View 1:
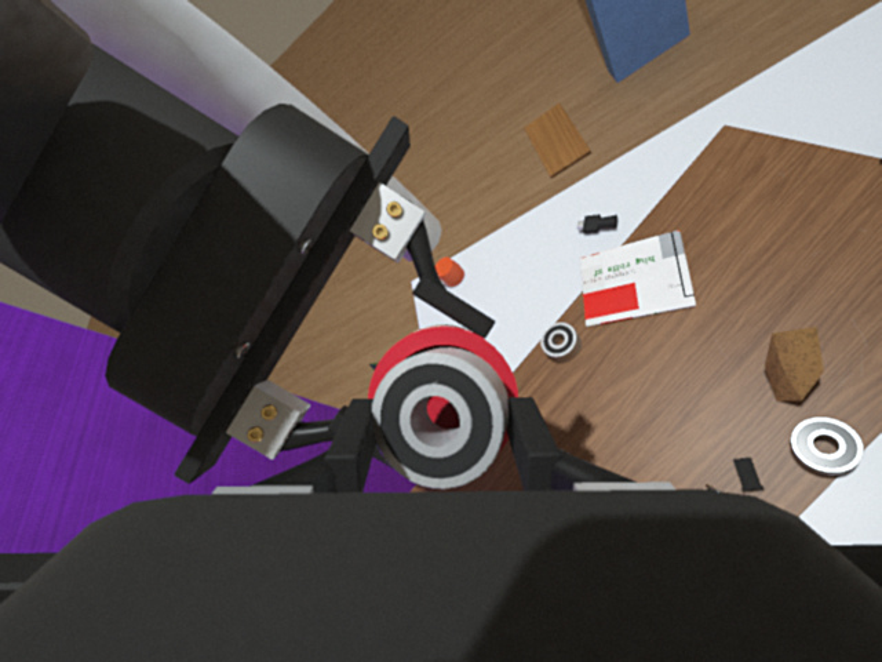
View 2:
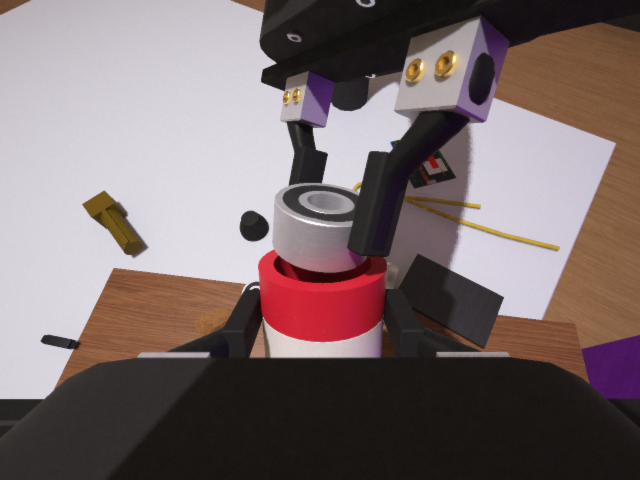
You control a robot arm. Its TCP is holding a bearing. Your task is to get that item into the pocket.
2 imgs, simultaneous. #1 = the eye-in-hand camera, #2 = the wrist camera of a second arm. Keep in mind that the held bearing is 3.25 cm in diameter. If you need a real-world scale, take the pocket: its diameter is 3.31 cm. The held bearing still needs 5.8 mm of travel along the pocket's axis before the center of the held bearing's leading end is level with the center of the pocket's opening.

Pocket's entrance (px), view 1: (443, 402)
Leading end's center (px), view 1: (448, 407)
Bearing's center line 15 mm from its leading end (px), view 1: (435, 420)
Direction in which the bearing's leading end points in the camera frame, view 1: [0.23, -0.04, 0.97]
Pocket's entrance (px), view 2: (322, 261)
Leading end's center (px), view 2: (320, 243)
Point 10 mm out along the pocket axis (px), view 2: (322, 233)
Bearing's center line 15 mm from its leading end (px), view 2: (326, 203)
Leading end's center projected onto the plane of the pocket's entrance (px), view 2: (320, 259)
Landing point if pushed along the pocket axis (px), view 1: (448, 403)
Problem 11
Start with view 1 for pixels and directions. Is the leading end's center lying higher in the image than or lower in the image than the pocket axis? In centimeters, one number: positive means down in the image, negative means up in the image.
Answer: 0.02
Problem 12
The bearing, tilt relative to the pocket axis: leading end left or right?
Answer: Right
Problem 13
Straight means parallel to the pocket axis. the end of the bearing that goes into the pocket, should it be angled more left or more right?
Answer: left
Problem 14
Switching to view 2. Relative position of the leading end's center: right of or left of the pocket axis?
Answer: Left
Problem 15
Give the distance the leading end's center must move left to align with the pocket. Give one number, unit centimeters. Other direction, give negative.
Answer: -0.06
